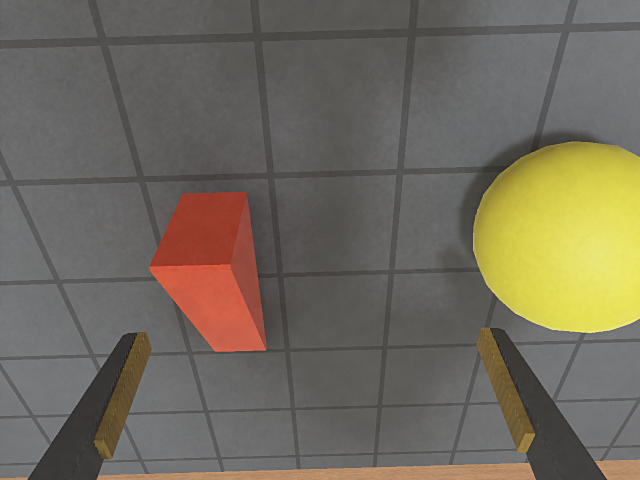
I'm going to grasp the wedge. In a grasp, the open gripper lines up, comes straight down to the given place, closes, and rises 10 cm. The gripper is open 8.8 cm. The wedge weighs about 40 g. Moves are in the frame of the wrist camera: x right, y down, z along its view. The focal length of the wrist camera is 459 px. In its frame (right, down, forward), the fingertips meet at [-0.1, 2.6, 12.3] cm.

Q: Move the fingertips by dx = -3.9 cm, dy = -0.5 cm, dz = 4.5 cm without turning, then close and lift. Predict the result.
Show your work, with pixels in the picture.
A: Open fingertips: [88, 300] and [328, 297]
Their height above the table: 2.2 cm
Way in: clear.
The fingers overlap it by 0.8 cm from their tips.
Width at the pads: 2.2 cm
Once gripped, the pads press on it head-on.
Weight: about 40 g
Center of mass: [220, 279], 0.3 cm horizontally from the middle of where it's gripped
The pads can hold that.
Answer: It's held firmly, and lifts cleanly.
